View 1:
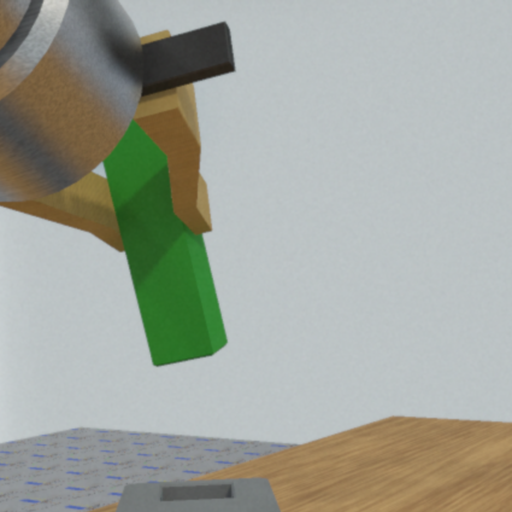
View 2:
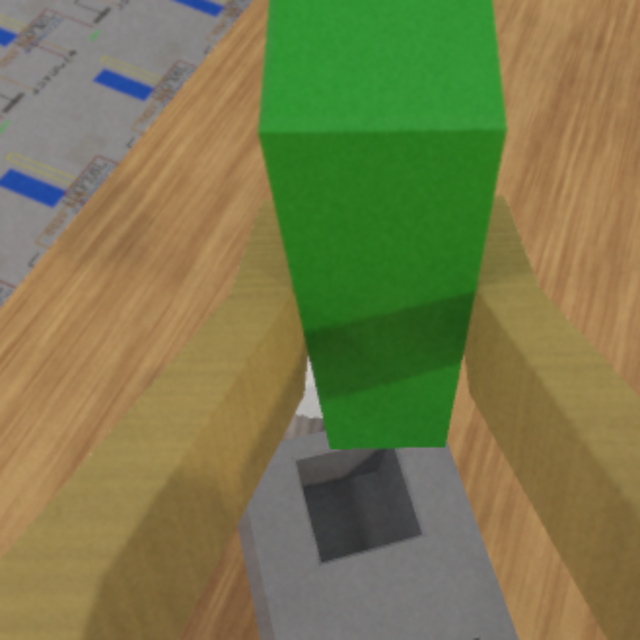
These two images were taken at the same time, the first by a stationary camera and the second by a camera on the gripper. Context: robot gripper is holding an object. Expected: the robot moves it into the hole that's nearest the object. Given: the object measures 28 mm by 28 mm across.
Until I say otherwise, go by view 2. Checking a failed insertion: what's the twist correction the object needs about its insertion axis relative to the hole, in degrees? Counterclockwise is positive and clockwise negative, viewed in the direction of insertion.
16°
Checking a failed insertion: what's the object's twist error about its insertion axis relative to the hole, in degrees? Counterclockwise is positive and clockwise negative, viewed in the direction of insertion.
-16°
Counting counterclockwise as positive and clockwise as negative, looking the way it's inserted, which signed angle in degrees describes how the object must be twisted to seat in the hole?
16°
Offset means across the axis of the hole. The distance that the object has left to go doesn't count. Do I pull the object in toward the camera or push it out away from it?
Pull it in toward the camera, 3.9 mm.
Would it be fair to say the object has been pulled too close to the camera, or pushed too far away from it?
pushed
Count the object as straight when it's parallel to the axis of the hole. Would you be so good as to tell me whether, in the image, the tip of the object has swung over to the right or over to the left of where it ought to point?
It has swung 7° over to the right.
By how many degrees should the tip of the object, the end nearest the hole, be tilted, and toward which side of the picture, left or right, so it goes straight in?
7° to the left
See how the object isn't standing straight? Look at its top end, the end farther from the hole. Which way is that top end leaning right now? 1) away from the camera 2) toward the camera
2
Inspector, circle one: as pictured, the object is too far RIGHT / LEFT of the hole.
Left
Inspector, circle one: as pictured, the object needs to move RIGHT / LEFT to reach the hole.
Right
